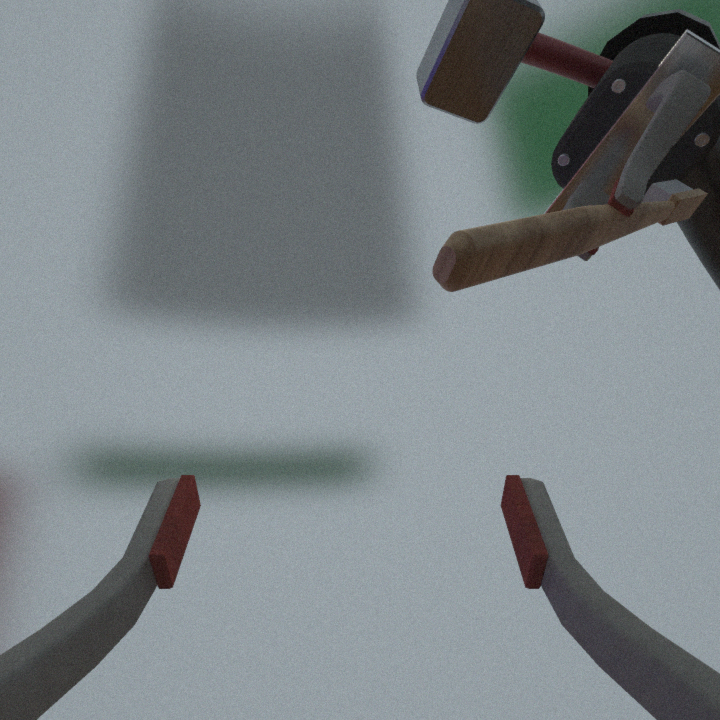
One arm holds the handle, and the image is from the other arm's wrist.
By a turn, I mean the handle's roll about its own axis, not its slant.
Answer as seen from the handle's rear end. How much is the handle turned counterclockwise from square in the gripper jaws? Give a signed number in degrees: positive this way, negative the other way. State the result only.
-10
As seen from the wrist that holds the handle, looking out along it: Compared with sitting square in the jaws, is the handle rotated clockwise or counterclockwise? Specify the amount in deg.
10° clockwise
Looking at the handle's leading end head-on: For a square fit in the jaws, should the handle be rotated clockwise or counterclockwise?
Clockwise
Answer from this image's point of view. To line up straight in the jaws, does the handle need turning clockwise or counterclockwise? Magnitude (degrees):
10° clockwise
